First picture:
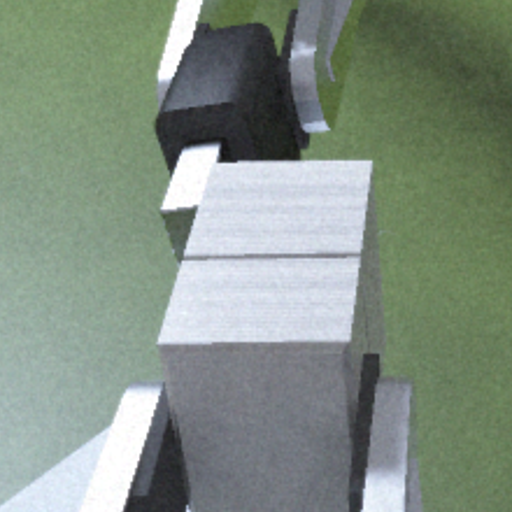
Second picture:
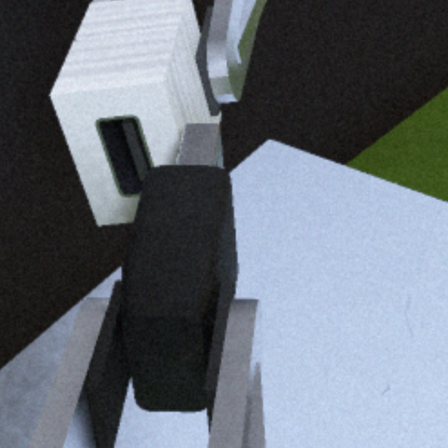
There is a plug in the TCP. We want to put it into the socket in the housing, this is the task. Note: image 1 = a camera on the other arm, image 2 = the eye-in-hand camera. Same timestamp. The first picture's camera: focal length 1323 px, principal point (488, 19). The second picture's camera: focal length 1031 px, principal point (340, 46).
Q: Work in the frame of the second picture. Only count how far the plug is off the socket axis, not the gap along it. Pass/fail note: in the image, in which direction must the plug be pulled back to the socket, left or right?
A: Left
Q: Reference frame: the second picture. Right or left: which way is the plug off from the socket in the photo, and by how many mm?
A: Right, 9.7 mm
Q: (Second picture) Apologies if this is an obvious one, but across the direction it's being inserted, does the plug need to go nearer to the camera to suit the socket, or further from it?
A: further
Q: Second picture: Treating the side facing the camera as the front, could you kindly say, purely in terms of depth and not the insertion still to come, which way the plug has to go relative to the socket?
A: Toward the back
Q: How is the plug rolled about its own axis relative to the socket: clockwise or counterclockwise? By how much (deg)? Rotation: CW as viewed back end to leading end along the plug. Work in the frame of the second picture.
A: Clockwise, 8°
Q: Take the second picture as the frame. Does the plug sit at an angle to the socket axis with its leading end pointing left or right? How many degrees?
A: Left, 1°
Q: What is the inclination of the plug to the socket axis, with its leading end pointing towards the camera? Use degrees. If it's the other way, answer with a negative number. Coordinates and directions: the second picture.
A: +1
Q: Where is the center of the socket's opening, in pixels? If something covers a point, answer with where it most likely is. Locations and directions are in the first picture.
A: (302, 255)
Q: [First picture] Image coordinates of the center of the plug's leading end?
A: (198, 257)
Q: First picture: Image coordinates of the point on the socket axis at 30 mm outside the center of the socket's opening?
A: (333, 86)
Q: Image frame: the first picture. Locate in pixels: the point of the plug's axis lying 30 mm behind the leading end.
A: (246, 94)
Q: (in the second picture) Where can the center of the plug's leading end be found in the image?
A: (205, 158)
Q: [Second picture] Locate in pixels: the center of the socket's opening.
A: (128, 157)
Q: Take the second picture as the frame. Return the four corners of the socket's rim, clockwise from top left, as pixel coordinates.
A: (97, 121), (135, 116), (159, 191), (122, 195)
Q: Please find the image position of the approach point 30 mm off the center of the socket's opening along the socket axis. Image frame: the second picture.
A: (76, 332)
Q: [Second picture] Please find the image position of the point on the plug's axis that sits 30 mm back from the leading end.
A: (172, 340)
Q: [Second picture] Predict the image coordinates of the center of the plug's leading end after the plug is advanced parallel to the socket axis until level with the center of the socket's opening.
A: (206, 153)
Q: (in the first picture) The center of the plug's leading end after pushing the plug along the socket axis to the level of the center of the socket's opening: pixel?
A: (196, 264)
